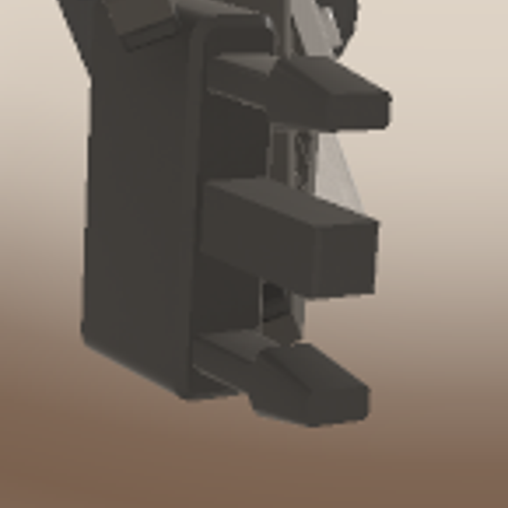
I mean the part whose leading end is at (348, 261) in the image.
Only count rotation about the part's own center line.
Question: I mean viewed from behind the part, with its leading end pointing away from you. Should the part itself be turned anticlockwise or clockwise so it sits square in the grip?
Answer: clockwise
